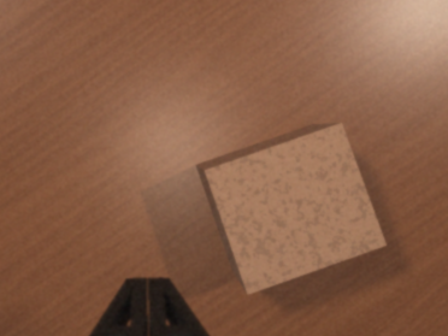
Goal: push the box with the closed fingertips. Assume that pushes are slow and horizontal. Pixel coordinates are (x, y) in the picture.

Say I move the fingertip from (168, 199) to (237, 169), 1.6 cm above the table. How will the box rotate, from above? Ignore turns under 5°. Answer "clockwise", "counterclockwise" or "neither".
clockwise
